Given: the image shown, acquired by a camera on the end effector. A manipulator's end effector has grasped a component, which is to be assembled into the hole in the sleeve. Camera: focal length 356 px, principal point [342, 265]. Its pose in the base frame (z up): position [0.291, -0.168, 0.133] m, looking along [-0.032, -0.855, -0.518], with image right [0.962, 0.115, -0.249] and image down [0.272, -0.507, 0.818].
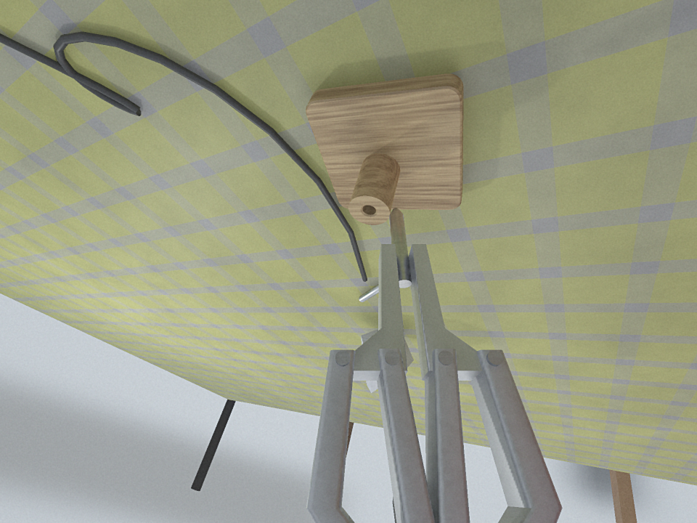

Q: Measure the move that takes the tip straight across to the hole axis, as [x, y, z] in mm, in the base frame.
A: [-11.0, -7.3, 0.0]
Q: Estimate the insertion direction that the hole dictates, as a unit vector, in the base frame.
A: [0.00, 0.00, -1.00]
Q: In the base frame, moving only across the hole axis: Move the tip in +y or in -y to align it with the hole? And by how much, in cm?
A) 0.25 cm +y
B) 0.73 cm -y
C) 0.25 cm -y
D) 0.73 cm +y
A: B
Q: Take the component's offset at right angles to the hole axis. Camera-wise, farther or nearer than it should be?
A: Nearer
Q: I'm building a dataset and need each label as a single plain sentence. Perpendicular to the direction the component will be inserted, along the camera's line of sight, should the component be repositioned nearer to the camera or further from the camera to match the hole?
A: It should be repositioned further from the camera.
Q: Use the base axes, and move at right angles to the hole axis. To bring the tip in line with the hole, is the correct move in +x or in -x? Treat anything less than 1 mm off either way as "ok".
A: -x
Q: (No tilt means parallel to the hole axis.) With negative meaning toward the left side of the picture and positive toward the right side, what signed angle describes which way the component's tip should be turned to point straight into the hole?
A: +14°
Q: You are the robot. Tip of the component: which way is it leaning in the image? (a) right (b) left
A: b
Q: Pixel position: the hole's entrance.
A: [368, 211]
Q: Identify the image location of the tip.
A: [395, 209]
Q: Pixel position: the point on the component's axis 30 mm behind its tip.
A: [401, 267]
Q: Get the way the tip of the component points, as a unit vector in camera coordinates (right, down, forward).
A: [0.00, -0.84, 0.54]
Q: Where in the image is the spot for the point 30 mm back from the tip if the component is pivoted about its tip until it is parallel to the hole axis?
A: [382, 265]
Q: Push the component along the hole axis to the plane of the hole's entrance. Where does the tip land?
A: [396, 207]
